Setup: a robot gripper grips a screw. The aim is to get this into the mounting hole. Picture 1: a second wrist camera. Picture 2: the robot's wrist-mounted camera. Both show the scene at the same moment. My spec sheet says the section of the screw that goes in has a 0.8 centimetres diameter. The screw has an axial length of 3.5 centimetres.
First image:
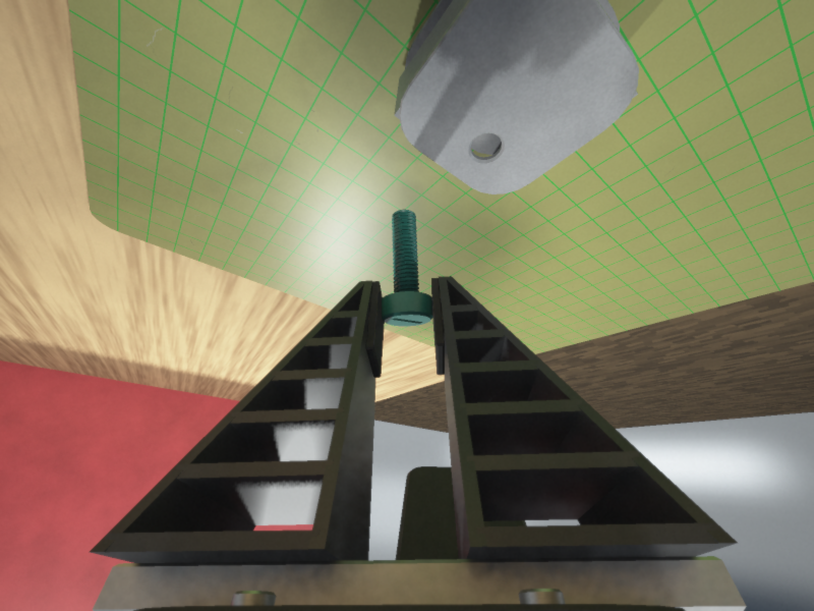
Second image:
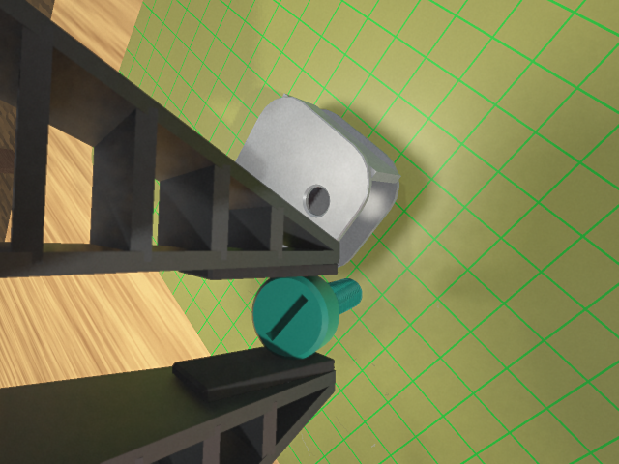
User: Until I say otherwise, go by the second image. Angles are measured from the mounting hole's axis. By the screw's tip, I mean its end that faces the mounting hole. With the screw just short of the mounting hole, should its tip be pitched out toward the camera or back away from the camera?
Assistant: Out toward the camera
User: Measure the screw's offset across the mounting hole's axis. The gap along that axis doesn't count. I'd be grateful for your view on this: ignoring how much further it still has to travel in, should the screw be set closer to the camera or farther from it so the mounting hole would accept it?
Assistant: farther
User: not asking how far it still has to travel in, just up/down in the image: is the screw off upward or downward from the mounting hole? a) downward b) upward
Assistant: a
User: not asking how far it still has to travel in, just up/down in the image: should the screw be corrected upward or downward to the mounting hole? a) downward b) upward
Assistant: b
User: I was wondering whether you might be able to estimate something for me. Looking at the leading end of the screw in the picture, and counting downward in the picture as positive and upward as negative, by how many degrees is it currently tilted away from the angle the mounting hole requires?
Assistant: +3°
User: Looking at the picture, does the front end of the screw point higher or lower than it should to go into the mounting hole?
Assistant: lower
